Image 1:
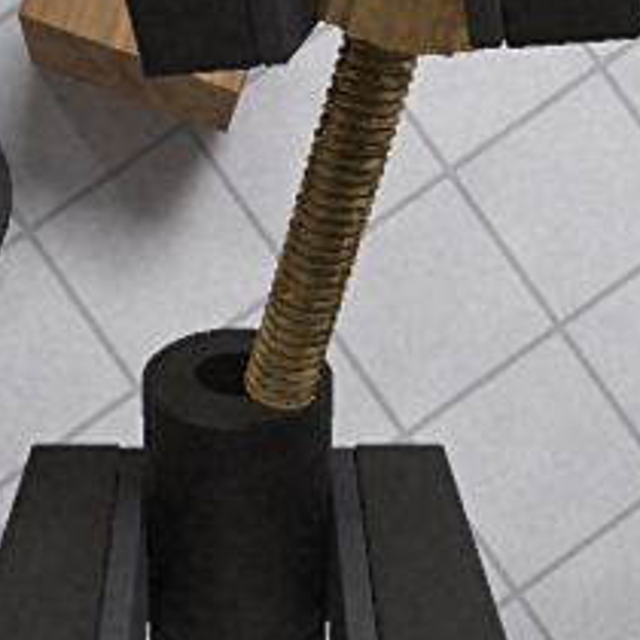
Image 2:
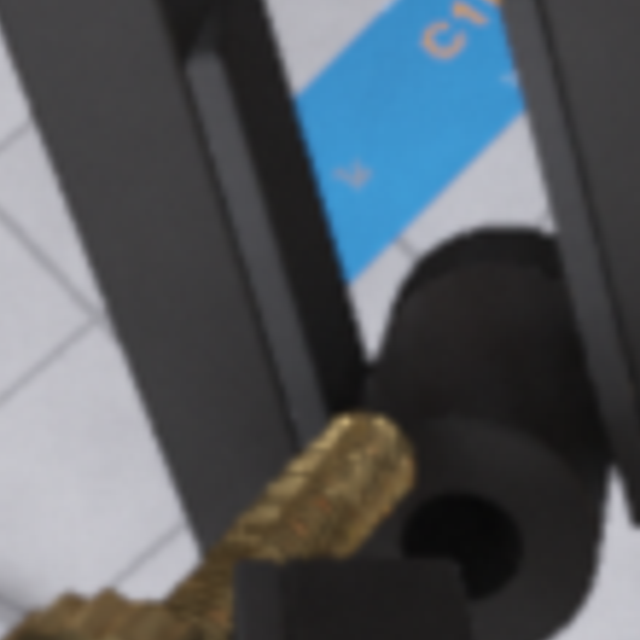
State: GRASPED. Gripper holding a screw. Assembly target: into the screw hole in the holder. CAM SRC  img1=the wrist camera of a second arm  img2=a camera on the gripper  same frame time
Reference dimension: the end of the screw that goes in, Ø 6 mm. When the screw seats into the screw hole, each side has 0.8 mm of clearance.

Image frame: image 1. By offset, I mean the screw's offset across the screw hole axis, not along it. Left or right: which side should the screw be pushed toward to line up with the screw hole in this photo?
left
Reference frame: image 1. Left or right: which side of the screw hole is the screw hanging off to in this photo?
right
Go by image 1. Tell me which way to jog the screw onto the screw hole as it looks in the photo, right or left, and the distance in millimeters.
Left, 3 millimeters
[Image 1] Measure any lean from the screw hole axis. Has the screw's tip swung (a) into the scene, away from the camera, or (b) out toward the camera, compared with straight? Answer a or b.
a
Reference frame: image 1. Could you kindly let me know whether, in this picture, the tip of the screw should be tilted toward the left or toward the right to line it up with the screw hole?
The tip should be tilted toward the right.
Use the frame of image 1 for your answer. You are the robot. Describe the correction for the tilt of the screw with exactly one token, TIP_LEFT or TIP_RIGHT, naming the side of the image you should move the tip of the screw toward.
TIP_RIGHT
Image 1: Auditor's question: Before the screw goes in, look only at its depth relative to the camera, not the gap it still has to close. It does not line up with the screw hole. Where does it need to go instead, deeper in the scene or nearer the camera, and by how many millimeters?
Deeper in the scene, 8 mm
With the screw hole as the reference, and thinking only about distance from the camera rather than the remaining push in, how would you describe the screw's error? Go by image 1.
Closer to the camera than the target
